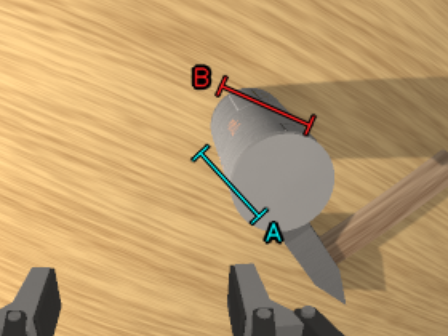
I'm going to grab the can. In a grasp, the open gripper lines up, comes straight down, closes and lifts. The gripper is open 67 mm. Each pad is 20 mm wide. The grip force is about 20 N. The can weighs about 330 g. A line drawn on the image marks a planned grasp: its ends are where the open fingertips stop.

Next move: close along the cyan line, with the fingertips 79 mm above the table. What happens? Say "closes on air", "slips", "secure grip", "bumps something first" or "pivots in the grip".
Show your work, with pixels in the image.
Open fingertips: [200, 153] and [259, 216]
Way in: clear.
The fingers overlap it by 43 mm from their tips.
They meet a corner or a slope.
That's too steep for friction to hold.
Answer: slips
